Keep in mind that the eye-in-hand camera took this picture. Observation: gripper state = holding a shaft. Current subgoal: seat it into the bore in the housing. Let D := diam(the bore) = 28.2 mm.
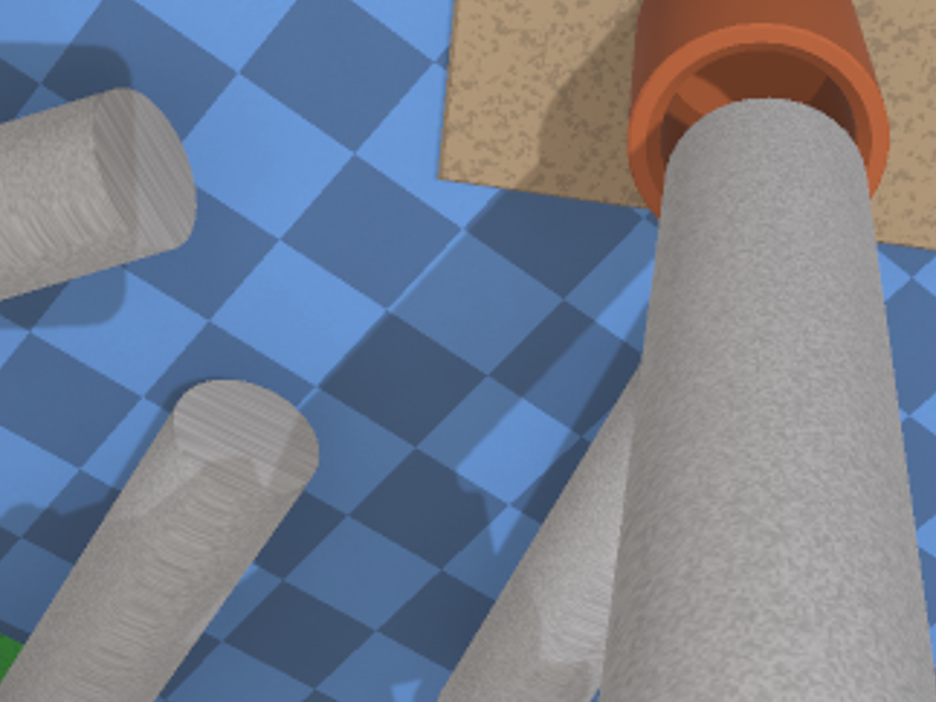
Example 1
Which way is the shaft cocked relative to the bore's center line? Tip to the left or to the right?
Right
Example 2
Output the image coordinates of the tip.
[766, 189]
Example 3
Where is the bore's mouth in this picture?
[759, 147]
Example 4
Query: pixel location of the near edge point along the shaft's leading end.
[755, 98]
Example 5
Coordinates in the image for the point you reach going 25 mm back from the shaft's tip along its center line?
[766, 295]
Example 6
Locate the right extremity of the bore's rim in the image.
[857, 136]
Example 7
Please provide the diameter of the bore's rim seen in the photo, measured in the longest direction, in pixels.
198 px
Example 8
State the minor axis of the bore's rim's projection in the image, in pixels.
175 px
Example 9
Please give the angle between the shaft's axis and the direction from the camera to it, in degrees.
30°
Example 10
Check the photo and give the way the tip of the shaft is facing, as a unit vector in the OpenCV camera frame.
[0.00, -0.50, 0.87]
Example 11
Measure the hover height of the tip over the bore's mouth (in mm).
12 mm
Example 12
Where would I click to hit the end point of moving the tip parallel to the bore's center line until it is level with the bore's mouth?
[761, 148]
